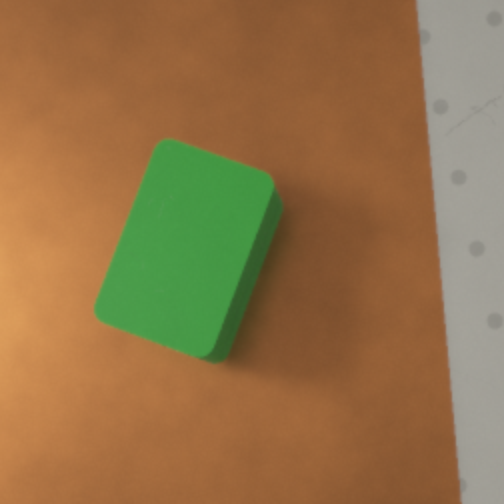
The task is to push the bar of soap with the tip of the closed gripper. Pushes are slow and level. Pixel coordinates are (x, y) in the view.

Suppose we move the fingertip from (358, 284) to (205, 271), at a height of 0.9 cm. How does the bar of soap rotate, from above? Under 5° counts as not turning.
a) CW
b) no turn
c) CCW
a
